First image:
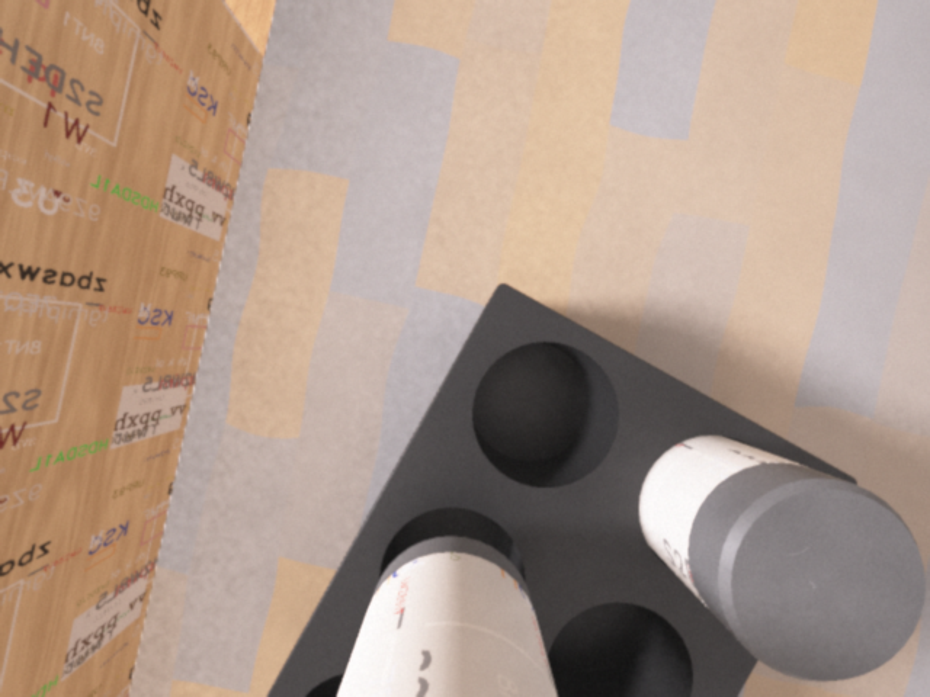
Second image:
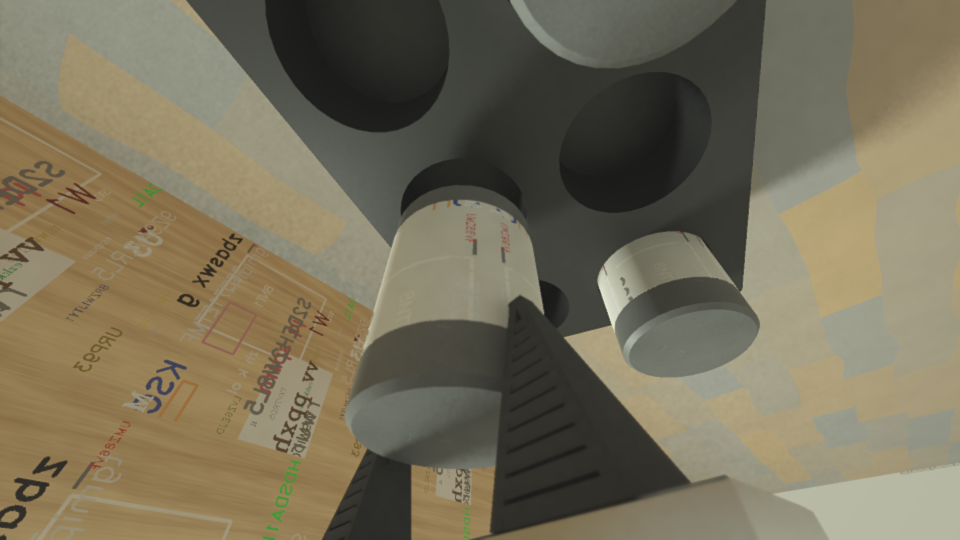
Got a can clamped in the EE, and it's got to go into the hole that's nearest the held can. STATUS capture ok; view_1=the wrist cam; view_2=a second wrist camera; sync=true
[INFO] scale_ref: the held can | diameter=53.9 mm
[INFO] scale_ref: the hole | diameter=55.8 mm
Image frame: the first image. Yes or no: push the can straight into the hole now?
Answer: Yes. It's lined up and straight, so guide it straight in.
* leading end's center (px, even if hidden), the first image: (452, 613)
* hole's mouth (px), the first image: (452, 580)
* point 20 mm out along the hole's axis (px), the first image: (450, 619)
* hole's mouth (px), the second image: (463, 217)
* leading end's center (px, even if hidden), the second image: (464, 241)
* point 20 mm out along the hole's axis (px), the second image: (462, 246)
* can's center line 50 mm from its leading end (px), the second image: (458, 343)
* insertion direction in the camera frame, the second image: [0.00, -0.69, 0.72]
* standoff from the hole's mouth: 16.7 mm
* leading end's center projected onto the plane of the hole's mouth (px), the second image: (465, 217)
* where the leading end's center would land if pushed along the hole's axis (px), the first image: (453, 581)
